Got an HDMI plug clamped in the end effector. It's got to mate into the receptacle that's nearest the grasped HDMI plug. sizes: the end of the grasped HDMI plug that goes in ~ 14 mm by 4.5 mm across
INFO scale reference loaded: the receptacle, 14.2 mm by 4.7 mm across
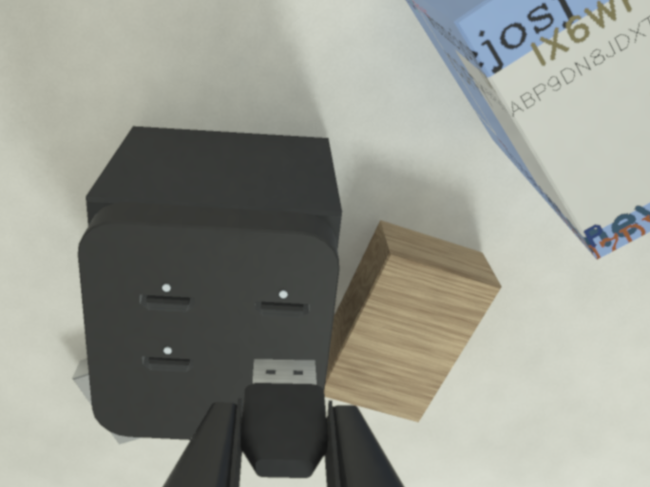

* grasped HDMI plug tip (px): (284, 366)
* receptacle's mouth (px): (282, 309)
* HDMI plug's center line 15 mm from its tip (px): (284, 417)
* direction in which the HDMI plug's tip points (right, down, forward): [0.01, -0.42, 0.91]
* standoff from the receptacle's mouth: 2.04 cm
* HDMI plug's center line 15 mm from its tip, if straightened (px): (284, 417)
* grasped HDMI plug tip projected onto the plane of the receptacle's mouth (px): (284, 311)
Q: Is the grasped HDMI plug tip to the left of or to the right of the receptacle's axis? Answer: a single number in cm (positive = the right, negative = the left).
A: 0.06
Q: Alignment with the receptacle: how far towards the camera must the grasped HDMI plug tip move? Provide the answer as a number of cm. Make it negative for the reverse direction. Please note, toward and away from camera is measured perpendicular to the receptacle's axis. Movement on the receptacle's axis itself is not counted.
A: 0.05
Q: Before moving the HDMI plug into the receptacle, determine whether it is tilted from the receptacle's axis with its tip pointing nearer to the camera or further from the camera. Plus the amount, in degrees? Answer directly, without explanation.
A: 0 degrees
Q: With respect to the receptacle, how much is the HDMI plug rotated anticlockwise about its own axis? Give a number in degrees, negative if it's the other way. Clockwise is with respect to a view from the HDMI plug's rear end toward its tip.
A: 2
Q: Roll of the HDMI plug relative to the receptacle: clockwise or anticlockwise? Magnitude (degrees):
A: 2 degrees anticlockwise
